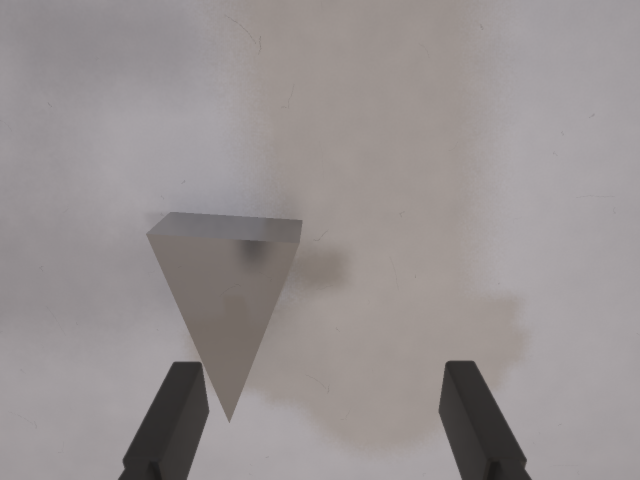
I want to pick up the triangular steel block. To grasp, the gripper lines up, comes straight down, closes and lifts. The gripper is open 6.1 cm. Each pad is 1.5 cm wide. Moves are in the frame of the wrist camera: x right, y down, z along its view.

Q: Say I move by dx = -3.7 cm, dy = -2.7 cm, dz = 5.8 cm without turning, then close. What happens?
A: It's held firmly, and lifts cleanly.
